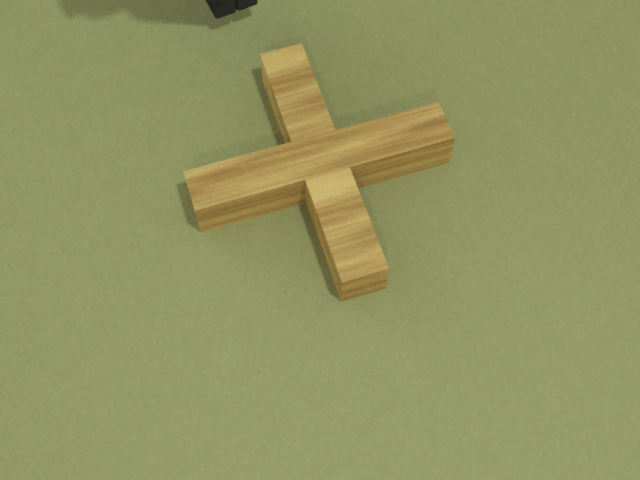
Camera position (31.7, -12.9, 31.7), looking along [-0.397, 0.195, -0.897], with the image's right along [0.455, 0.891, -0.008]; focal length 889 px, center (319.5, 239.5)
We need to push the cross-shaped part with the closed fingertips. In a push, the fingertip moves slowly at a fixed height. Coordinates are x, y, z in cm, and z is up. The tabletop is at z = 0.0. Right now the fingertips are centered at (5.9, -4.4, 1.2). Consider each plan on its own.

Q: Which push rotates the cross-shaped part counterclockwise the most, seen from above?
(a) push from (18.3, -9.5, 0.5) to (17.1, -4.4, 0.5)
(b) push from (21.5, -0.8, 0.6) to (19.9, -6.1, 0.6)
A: (a)

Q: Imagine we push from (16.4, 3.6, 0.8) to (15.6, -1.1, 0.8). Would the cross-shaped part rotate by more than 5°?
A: No.

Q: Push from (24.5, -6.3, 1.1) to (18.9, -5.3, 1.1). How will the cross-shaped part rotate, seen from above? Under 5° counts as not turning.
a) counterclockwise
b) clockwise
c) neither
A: c

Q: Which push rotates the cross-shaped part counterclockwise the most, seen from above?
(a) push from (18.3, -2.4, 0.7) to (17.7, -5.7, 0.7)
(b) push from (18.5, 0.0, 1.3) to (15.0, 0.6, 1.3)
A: (b)

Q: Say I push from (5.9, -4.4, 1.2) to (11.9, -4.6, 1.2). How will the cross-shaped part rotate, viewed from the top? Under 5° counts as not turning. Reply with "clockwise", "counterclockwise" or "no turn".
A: no turn

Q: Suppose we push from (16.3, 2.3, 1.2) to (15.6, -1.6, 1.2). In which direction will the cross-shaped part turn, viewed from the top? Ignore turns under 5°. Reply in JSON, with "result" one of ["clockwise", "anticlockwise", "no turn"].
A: {"result": "no turn"}
